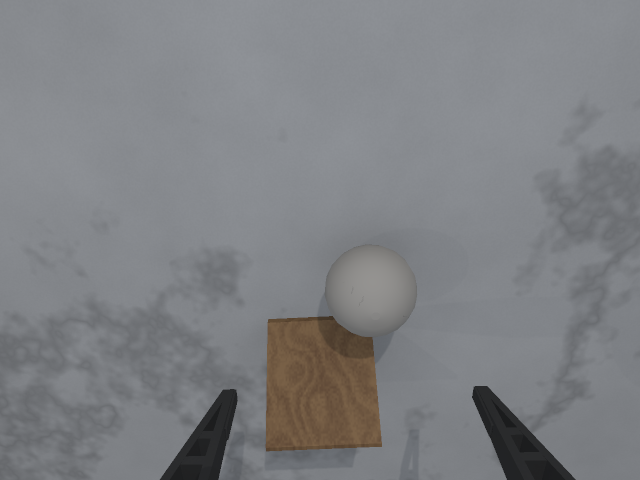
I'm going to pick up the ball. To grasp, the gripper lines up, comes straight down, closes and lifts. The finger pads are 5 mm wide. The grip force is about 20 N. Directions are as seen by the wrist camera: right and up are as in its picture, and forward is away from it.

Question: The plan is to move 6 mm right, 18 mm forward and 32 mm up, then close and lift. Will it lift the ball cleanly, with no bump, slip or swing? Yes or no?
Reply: Yes

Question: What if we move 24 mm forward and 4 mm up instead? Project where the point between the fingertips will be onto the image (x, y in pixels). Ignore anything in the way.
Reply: (349, 363)

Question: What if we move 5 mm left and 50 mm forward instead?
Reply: (335, 355)

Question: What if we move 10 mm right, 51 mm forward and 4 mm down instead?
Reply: (367, 364)
